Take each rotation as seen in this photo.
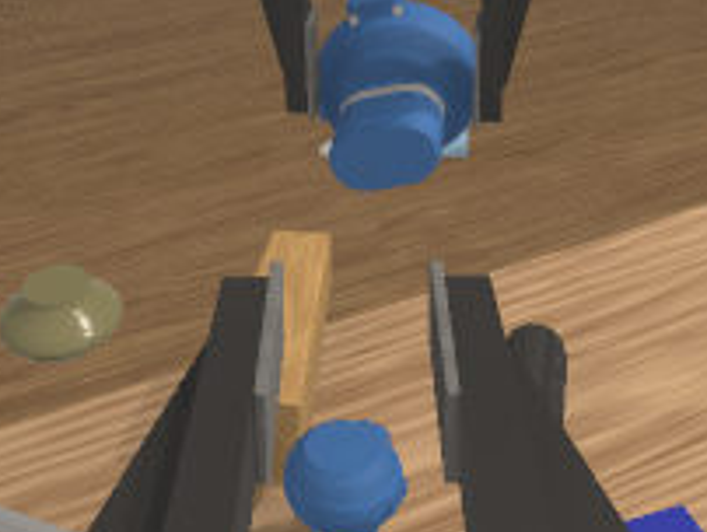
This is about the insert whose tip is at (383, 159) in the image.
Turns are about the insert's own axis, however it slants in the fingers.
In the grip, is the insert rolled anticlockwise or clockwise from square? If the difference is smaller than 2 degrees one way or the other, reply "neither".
anticlockwise
